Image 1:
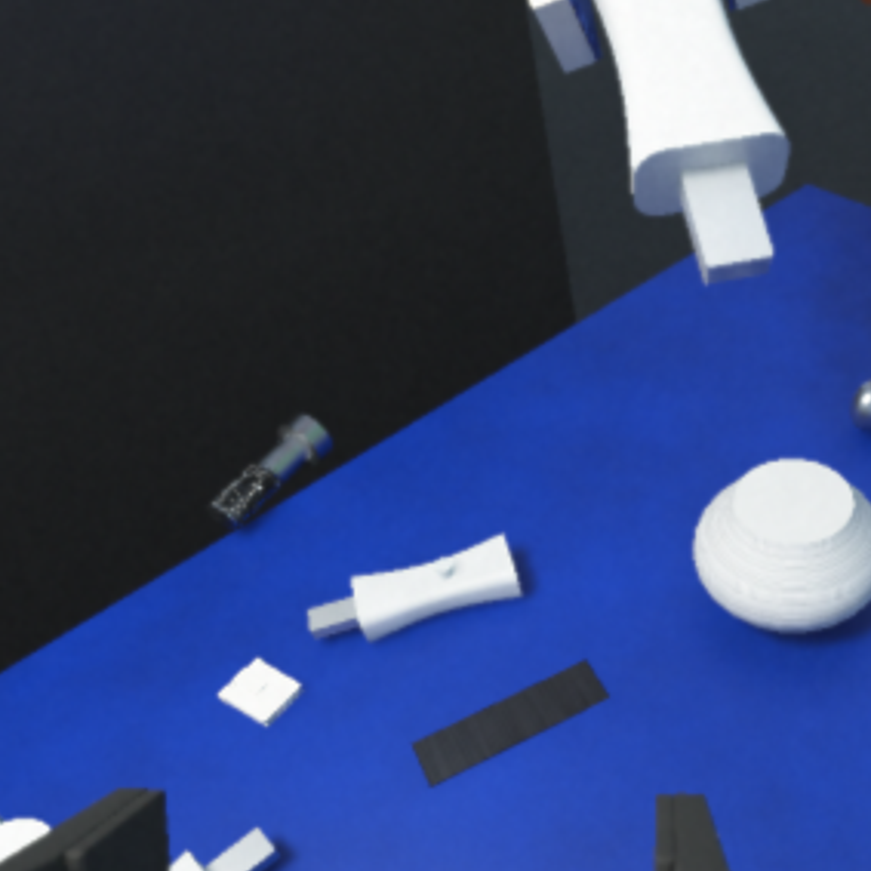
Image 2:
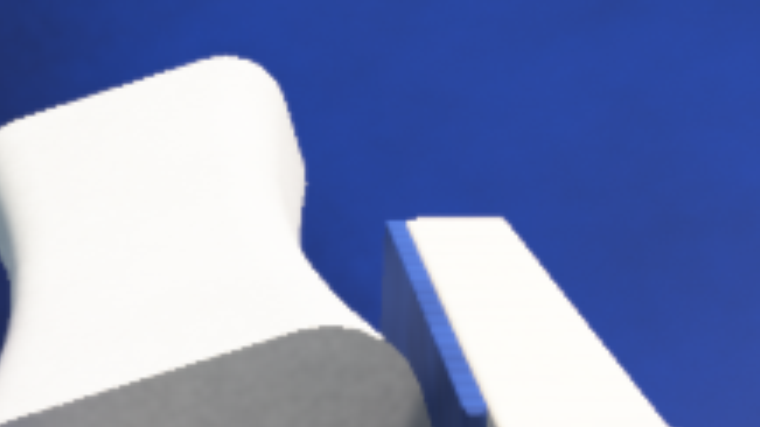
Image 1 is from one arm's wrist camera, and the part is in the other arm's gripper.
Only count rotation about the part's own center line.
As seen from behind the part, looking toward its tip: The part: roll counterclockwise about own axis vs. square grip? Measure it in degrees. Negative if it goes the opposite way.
+17
